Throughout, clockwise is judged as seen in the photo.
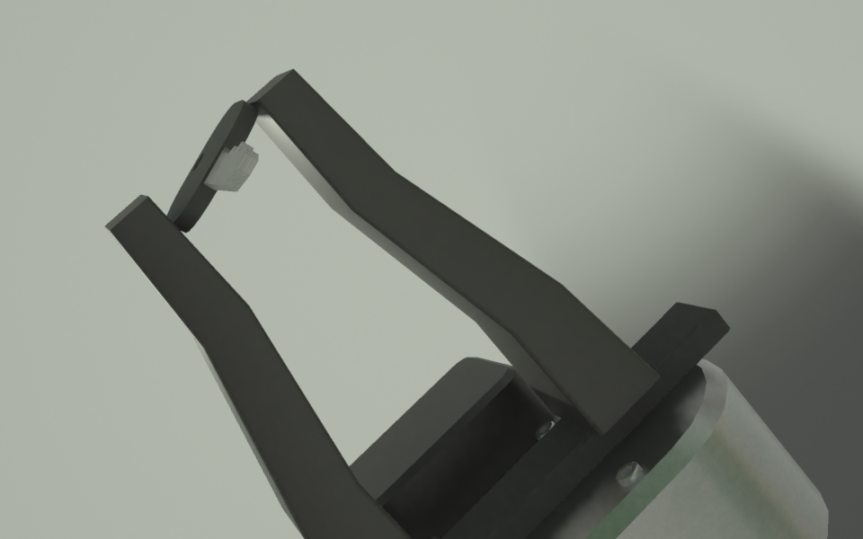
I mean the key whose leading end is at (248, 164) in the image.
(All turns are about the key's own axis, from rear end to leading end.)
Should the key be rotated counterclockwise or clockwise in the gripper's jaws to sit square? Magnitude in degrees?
18° clockwise
